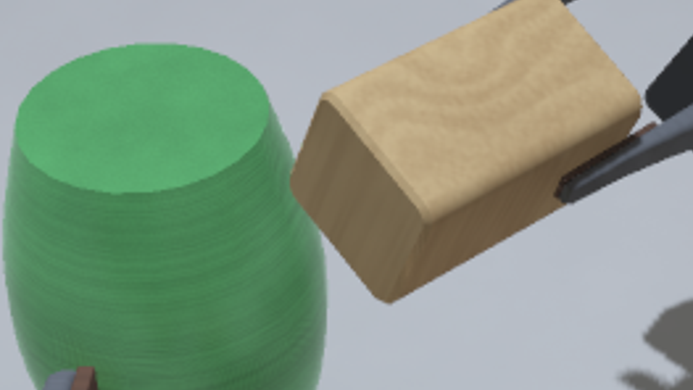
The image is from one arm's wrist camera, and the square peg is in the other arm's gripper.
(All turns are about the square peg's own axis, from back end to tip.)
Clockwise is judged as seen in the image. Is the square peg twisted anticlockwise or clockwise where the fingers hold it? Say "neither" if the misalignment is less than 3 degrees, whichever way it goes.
clockwise
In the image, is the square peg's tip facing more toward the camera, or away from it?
toward
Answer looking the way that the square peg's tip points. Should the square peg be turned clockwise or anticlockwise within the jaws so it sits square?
clockwise
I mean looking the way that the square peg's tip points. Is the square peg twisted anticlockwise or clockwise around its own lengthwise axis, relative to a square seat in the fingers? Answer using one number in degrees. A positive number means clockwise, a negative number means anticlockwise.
-5
